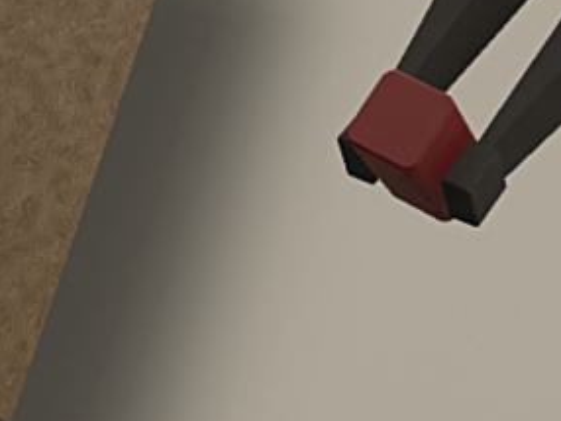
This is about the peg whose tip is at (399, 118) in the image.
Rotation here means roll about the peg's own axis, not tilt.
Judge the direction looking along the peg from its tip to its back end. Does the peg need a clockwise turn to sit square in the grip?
No
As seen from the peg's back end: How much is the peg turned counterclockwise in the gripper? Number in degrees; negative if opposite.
4
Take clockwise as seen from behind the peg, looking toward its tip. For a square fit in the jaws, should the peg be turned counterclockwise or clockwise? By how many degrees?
4° clockwise
